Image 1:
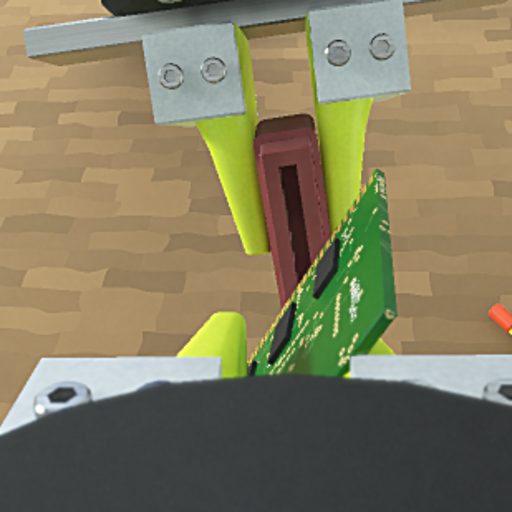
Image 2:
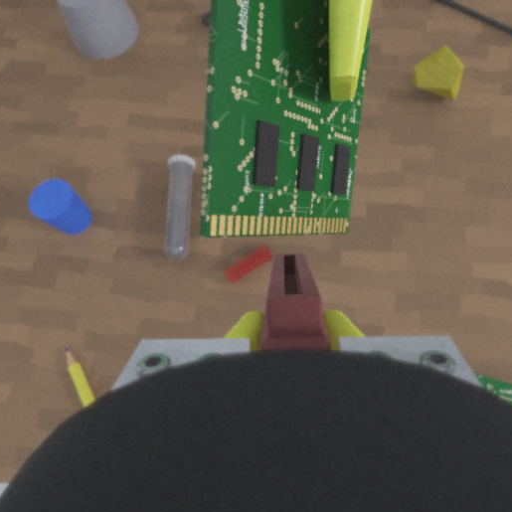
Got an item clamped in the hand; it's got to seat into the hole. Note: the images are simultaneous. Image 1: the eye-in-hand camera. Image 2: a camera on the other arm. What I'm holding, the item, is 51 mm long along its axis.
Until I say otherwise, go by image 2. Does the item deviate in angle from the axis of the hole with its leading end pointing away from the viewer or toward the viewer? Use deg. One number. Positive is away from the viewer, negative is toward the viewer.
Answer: 0
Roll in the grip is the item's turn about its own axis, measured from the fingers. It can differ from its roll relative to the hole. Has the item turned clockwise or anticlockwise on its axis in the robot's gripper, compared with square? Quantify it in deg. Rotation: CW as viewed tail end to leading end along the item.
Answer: clockwise, 30°
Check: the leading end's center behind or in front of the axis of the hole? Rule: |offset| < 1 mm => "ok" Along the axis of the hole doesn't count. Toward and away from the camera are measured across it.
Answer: in front
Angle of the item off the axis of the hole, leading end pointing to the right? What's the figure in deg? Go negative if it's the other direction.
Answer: -6
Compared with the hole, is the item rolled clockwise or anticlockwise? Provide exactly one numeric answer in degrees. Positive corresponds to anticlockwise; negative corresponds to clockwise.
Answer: -39
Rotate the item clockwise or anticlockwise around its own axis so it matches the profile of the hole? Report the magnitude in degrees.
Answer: anticlockwise, 39°
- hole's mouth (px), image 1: [306, 289]
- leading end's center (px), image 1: [306, 281]
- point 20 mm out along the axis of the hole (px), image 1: [310, 339]
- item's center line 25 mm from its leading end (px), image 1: [293, 353]
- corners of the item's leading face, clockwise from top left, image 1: [374, 170], [382, 175], [247, 376], [240, 372]
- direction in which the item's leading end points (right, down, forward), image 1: [0.12, -0.39, 0.91]
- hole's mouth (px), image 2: [291, 269]
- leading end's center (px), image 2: [288, 234]
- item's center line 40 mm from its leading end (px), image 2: [305, 41]
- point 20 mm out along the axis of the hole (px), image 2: [289, 184]
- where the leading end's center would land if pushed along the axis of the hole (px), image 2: [289, 274]
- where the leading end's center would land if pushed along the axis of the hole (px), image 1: [304, 261]
